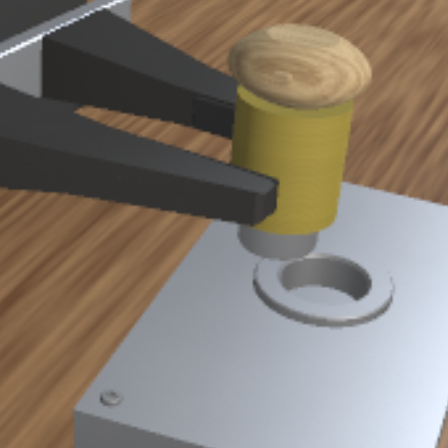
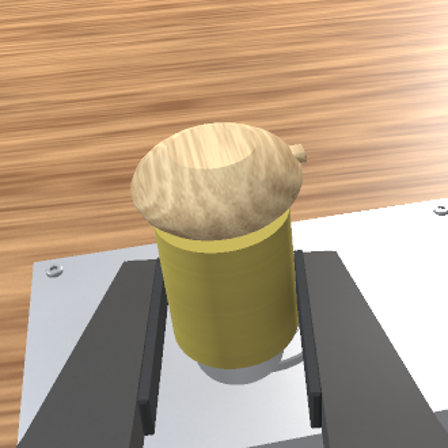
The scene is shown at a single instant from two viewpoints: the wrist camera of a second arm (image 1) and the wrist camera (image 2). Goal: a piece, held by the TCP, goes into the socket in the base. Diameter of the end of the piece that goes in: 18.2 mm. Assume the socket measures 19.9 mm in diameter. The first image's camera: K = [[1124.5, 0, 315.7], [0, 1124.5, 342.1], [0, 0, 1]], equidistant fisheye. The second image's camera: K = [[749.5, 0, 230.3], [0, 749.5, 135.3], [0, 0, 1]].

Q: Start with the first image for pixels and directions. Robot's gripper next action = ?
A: Swing the piece's tail end 2 degrees to the near side, pivoting on its tip. Move the piece 12 mm right and 9 mm to the near side. Then guide it straight in.
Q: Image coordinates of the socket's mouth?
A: (324, 278)
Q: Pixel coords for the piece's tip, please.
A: (276, 241)
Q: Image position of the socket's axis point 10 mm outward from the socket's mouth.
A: (329, 239)
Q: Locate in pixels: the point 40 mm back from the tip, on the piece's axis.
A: (298, 78)
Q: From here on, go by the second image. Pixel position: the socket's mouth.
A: (258, 312)
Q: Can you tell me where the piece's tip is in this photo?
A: (240, 352)
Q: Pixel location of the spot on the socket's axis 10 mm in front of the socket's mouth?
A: (256, 277)
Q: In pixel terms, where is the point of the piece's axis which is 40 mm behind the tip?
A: (218, 191)
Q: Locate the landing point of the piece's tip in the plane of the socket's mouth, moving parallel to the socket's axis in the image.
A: (240, 361)
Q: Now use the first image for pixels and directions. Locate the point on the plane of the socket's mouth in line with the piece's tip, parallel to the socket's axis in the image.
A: (275, 250)
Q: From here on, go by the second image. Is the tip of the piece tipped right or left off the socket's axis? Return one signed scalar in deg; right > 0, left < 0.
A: 2
